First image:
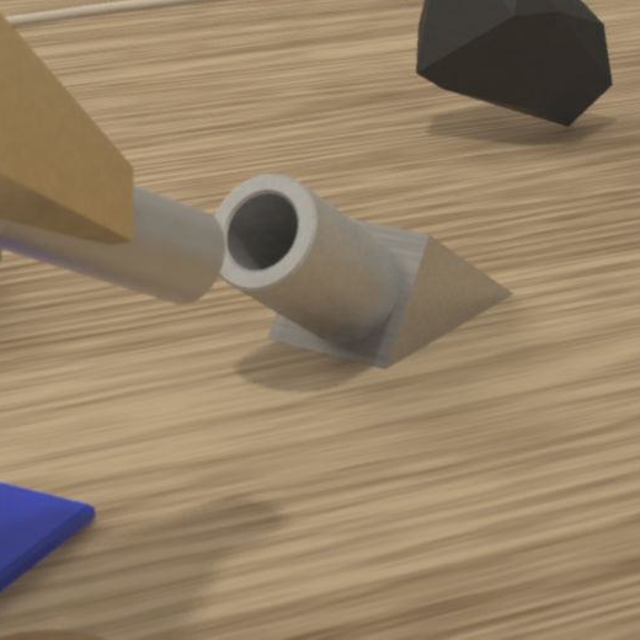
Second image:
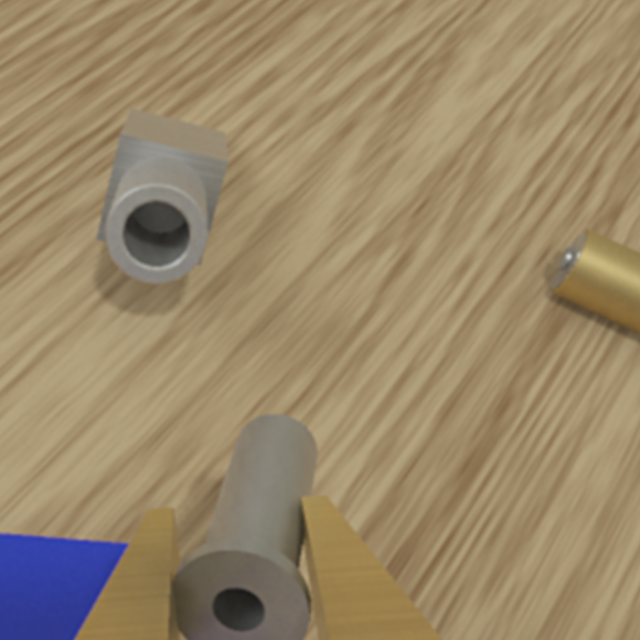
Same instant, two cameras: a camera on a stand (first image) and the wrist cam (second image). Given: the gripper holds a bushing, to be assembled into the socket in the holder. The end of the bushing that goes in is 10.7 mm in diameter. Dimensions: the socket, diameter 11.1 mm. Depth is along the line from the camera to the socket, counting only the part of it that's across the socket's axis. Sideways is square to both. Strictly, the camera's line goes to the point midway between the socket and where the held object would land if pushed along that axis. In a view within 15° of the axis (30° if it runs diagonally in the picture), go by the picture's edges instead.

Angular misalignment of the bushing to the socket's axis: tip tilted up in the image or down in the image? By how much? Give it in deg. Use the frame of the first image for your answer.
up, 9°

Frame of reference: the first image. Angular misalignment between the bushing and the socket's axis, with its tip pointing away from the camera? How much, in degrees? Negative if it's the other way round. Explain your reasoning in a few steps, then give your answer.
Tip at [188, 257]
10 mm back along its center line: [125, 235]
If it were straight, that would be at [139, 227]
The difference has a component of 9.6 px away from the camera
At about 7.33 px/mm, that's 9.6 / 7.33 = 1.3 mm
Its rear end leans asin(1.3 / 10) = 7° that way, so its tip points towards the camera
Final answer: -7

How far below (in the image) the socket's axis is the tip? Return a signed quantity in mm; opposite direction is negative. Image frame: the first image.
+7.3

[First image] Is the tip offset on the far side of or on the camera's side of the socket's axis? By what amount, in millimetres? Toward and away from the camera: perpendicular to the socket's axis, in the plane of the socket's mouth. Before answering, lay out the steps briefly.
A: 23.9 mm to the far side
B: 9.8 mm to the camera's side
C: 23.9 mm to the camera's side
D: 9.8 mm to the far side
The first image: tip at [188, 257], socket at [260, 230]
The second image: tip at [276, 450], socket at [156, 235]
Let g be the gap along the axis, d the offset away from the first image's camera, and s the offset downward in the first image
s ≈ 7.3 mm
In the first image it looks 5.0 mm out along the axis: 0.58 g + 0.81 d - 0.02 s = 5.0
In the second image it looks 19.6 mm across the axis (right is positive): -0.93 d - 0.36 s = 19.6
Solving: g = 42.3 mm, d = -23.9 mm
Final answer: C
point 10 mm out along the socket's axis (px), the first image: [223, 206]
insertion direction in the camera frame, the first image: [0.53, 0.35, 0.77]
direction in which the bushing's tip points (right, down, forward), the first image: [0.69, 0.26, 0.68]
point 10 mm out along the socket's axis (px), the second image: [154, 251]
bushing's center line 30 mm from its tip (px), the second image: [242, 591]
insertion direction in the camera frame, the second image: [0.02, -0.33, 0.94]
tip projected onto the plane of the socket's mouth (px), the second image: [258, 340]
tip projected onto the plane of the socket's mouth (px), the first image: [360, 358]
